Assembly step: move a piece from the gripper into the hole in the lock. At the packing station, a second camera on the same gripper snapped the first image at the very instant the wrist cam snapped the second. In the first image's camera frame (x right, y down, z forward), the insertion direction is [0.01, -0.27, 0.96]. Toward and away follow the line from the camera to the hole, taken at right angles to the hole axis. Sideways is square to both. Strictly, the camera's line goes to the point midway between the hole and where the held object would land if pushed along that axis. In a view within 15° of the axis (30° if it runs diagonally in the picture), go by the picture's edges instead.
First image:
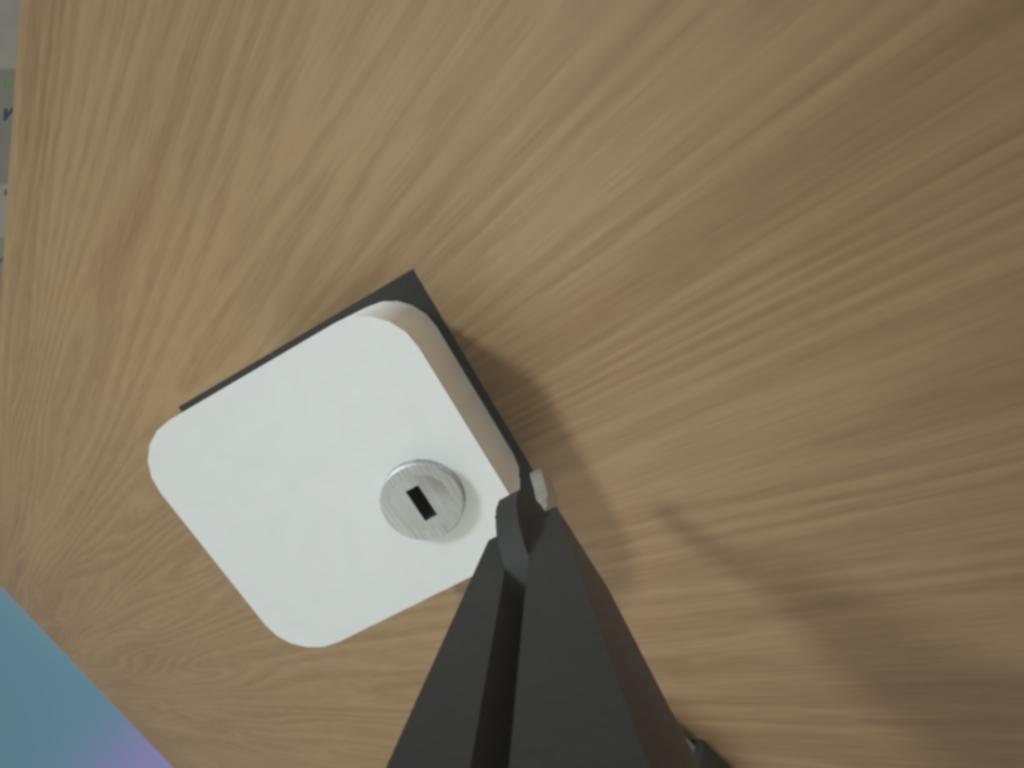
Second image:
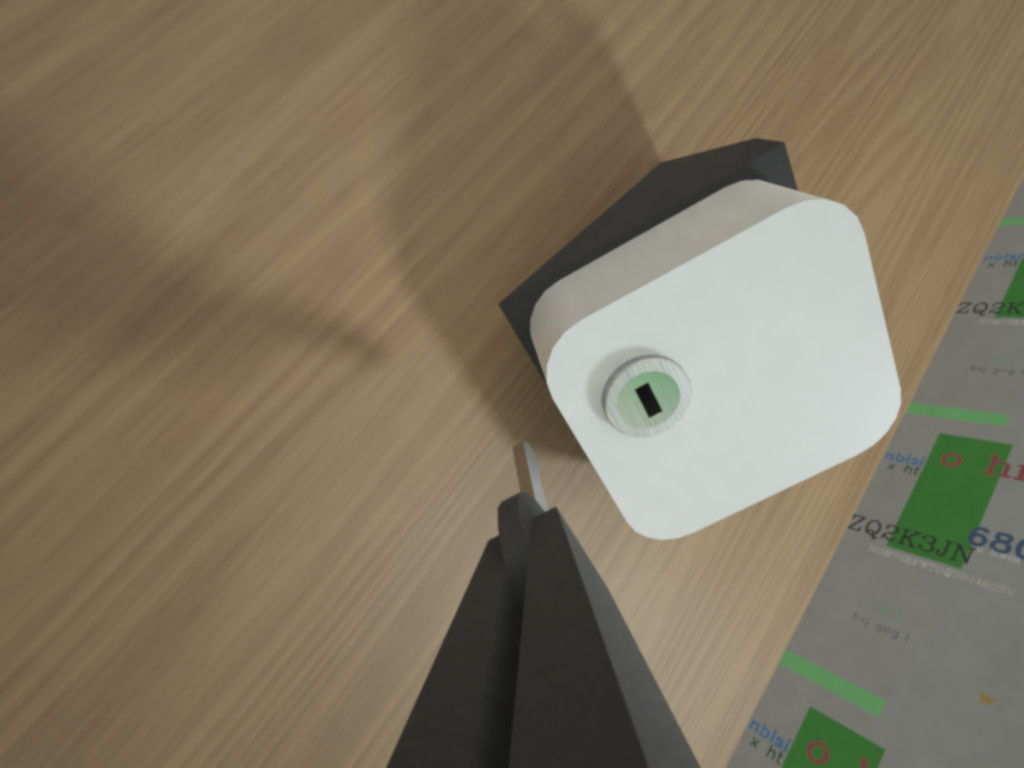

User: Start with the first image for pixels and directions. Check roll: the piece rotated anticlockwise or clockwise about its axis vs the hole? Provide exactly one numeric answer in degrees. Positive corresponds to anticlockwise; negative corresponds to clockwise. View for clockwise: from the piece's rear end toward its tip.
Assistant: 0
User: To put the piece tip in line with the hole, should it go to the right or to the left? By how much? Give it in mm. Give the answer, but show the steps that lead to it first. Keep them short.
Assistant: Tip at (543, 478), hole at (421, 503)
Gap along the axis ≈ 3.9 mm
Pushed straight in, it lands at (542, 470)
Its miss has a component of 114.1 px to the right
Scale that way ≈ 4.73 px/mm
Offset = 114.1 / 4.73 = 24.1 mm
Answer: left, 24.1 mm
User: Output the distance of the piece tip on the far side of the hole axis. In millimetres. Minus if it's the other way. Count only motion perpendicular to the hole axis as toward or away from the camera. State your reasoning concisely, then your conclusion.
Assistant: The first image: tip at (543, 478), hole at (421, 503)
The second image: tip at (524, 448), hole at (648, 400)
Let g be the gap along the axis, d the offset away from the first image's camera, and s the offset to the right in the first image
s ≈ 24.1 mm
In the first image it looks -12.5 mm out along the axis: 0.47 g + 0.86 d - 0.18 s = -12.5
In the second image it looks -4.7 mm out along the axis: 0.56 g - 0.6 d - 0.57 s = -4.7
Solving: g = 3.8 mm, d = -11.5 mm
Answer: -11.5
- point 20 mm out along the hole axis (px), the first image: (402, 554)
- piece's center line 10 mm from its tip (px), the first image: (544, 500)
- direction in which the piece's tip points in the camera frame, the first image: [0.01, -0.27, 0.96]
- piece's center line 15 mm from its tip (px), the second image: (534, 495)
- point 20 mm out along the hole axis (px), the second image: (684, 455)
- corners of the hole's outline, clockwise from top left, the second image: (634, 389), (648, 381), (662, 411), (648, 418)
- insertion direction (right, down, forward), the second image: [-0.11, -0.46, 0.88]
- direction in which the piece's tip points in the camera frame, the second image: [-0.11, -0.46, 0.88]
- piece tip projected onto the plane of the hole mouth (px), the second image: (522, 438)
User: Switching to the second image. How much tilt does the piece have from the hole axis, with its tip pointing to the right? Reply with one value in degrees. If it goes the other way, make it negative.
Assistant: 0
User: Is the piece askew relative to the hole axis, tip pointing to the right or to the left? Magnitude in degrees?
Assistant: 0°
